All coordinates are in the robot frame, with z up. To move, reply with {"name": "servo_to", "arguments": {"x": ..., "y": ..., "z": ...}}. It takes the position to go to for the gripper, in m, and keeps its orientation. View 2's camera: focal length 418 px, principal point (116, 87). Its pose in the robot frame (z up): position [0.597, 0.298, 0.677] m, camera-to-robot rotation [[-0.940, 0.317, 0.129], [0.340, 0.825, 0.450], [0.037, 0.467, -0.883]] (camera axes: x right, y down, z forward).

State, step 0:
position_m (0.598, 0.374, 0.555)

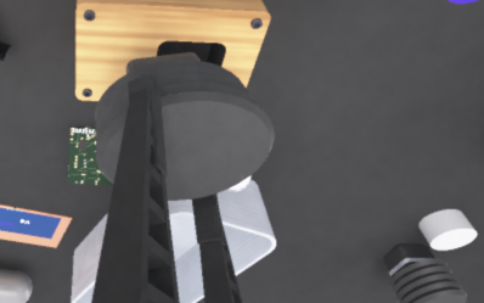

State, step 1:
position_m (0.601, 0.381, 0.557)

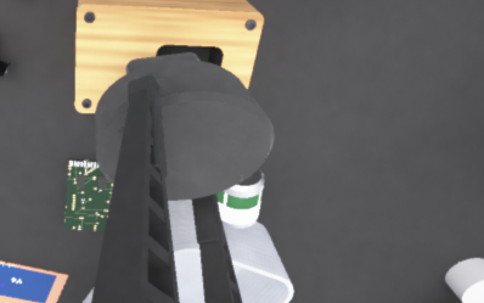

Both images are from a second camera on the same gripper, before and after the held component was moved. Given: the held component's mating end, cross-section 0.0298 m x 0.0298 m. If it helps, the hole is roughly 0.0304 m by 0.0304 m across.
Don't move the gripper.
{"name": "servo_to", "arguments": {"x": 0.601, "y": 0.381, "z": 0.557}}
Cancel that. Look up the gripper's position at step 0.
(0.598, 0.374, 0.555)
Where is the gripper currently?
(0.601, 0.381, 0.557)
